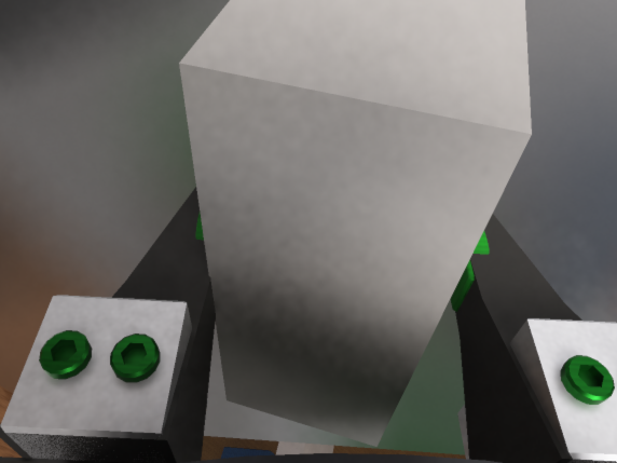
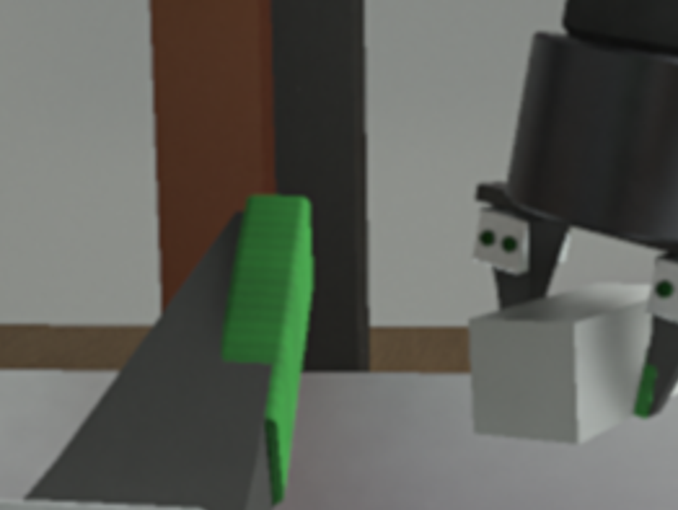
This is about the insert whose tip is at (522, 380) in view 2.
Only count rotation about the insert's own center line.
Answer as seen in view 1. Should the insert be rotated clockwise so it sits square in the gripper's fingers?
No
